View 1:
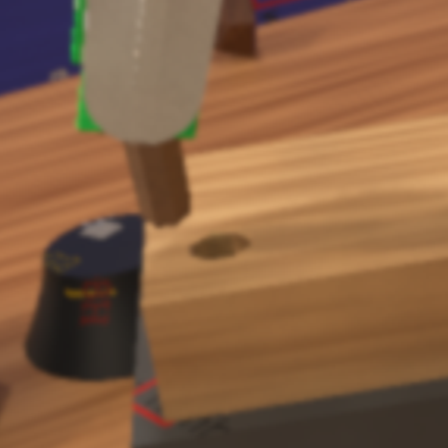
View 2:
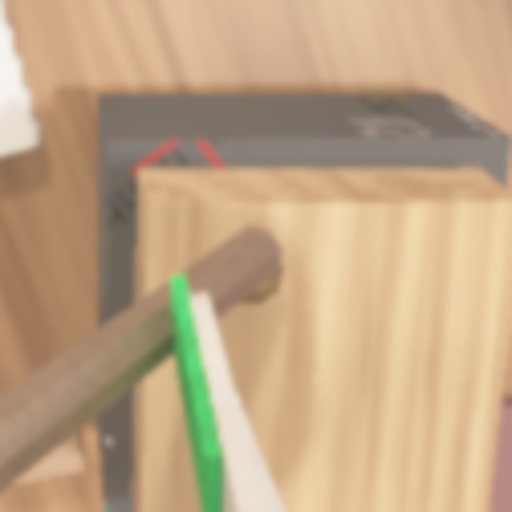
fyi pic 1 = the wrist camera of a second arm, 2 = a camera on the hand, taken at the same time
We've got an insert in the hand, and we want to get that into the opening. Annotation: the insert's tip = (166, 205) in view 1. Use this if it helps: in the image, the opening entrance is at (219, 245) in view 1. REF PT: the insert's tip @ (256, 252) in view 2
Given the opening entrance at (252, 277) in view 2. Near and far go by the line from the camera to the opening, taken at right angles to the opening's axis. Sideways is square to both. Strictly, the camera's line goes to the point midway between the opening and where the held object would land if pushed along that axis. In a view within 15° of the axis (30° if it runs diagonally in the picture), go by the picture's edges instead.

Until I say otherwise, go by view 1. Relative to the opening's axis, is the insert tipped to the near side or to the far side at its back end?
near side

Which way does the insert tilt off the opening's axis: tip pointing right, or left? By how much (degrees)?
0 deg

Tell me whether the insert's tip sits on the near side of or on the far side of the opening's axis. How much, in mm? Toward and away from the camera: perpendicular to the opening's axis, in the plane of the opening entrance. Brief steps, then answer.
View 1: tip at (166, 205), opening at (219, 245)
View 2: tip at (256, 252), opening at (252, 277)
Let g be the gap along the axis, d the offset away from view 1's camera, and s the offset to the right in view 1
s ≈ -8.4 mm
In view 1 it looks 8.9 mm out along the axis: 0.9 g + 0.43 d + 0.01 s = 8.9
In view 2 it looks 2.5 mm across the axis (right is positive): 0.93 d - 0.38 s = 2.5
Solving: g = 10.3 mm, d = -0.7 mm
Final answer: near side, 0.7 mm
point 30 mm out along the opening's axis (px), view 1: (193, 95)
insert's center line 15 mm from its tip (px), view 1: (156, 159)
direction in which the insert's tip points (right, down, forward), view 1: [0.05, 0.59, 0.80]
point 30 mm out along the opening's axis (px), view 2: (283, 343)
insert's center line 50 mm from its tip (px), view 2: (108, 363)
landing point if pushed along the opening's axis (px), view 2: (246, 234)
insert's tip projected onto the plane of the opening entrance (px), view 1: (175, 255)

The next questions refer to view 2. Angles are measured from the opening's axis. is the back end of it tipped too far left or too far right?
left

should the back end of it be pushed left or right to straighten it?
right

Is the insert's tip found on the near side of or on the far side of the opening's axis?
near side
